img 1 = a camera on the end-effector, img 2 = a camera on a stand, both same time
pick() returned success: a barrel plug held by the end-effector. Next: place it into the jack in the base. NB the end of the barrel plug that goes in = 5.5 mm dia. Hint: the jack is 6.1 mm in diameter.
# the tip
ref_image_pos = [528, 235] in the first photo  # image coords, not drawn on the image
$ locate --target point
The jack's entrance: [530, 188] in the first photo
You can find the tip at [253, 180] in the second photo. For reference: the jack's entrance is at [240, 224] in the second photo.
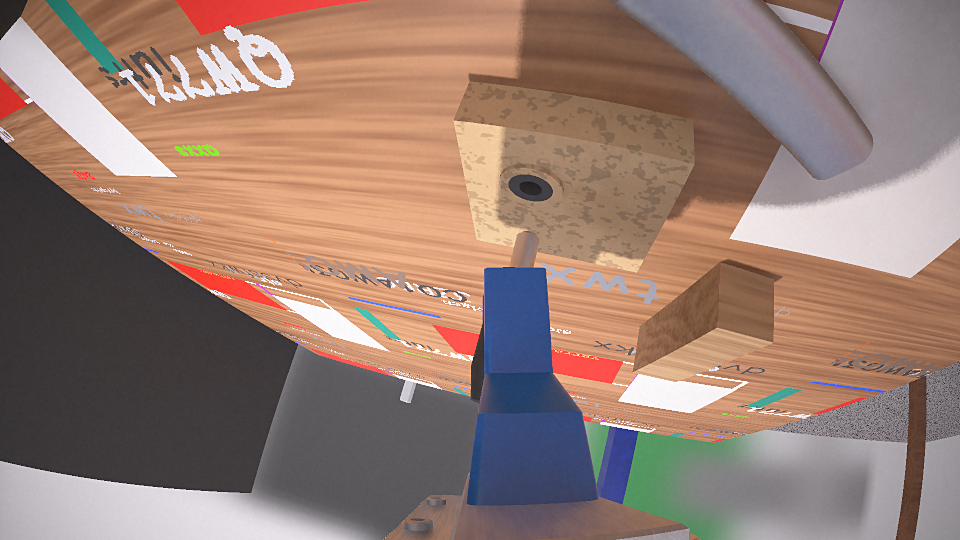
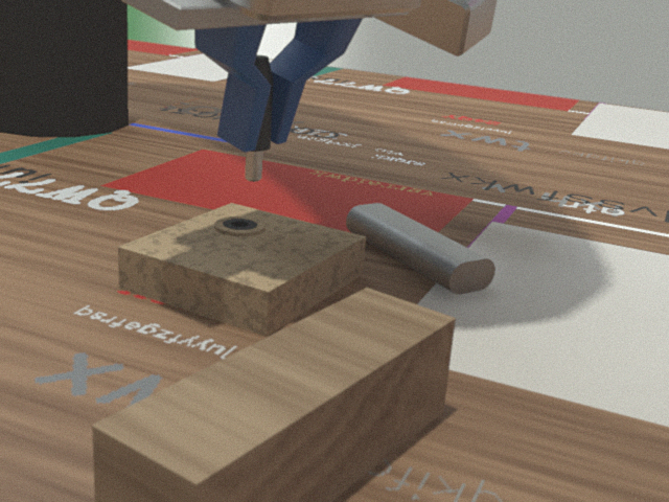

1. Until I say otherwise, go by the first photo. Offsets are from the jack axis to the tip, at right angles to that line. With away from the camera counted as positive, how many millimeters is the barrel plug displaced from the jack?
-3.2 mm
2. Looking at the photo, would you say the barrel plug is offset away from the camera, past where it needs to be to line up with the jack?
No
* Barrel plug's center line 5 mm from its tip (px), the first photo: [524, 253]
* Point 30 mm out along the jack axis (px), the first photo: [503, 295]
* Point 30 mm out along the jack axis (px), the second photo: [242, 135]
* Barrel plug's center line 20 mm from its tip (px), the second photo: [255, 119]
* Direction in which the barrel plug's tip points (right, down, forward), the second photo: [-0.07, 0.94, 0.35]
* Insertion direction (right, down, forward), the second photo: [-0.07, 0.94, 0.35]
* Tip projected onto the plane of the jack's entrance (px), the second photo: [251, 223]
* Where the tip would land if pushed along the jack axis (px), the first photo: [541, 183]
